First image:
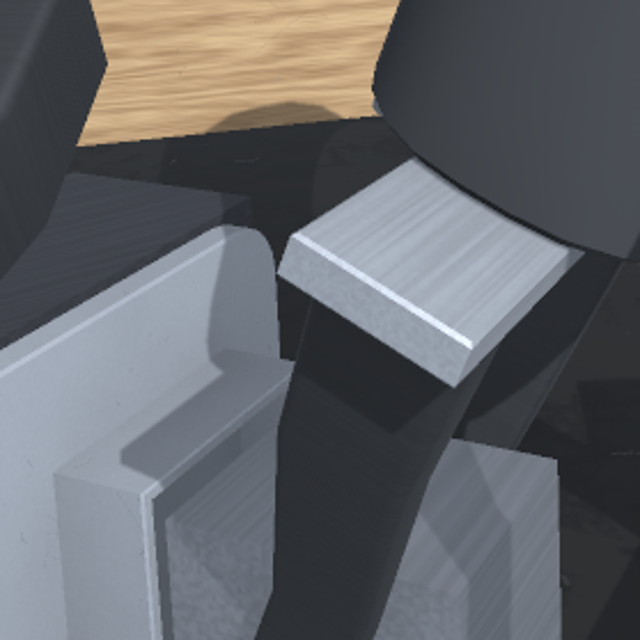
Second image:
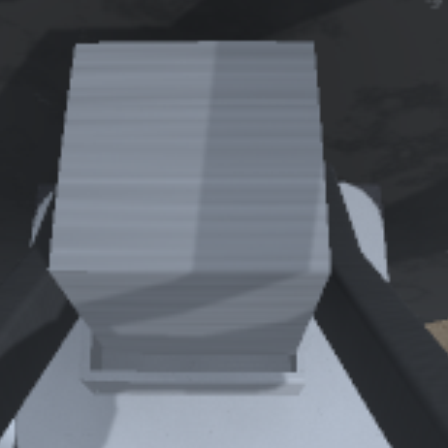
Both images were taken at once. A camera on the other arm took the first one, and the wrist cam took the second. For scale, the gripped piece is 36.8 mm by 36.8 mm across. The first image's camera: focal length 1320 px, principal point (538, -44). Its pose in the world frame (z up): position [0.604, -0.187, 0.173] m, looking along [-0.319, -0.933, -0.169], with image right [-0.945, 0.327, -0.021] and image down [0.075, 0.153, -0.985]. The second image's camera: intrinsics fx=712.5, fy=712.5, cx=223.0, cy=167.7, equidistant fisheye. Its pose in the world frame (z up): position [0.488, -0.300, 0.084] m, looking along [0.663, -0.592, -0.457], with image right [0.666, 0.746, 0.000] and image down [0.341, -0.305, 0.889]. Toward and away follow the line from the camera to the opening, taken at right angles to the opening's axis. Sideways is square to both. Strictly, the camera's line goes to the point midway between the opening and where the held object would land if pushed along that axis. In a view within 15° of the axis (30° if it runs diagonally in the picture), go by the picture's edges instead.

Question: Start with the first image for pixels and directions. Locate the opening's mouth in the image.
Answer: (238, 545)

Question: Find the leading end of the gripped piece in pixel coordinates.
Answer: (242, 559)

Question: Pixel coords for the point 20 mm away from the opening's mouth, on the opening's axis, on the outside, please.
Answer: (340, 571)

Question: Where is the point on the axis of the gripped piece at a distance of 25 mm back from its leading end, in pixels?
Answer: (372, 592)

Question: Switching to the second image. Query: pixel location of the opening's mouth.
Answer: (194, 274)

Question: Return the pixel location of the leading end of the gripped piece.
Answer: (202, 266)

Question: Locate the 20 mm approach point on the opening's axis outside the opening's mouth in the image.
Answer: (189, 238)

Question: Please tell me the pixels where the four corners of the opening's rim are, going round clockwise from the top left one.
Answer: (102, 184), (289, 184), (296, 371), (89, 370)

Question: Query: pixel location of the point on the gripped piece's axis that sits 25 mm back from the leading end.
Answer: (197, 218)

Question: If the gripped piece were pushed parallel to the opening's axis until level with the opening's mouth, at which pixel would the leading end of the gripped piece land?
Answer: (202, 269)

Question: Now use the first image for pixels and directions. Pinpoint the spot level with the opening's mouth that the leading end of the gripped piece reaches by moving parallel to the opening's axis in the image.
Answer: (233, 556)

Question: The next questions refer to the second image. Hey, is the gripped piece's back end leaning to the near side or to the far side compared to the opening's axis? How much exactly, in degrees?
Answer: 0 deg

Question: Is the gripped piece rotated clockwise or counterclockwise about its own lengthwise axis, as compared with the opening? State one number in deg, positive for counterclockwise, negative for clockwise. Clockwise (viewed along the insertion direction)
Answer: 0

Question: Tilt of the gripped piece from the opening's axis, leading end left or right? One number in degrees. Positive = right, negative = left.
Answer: 0
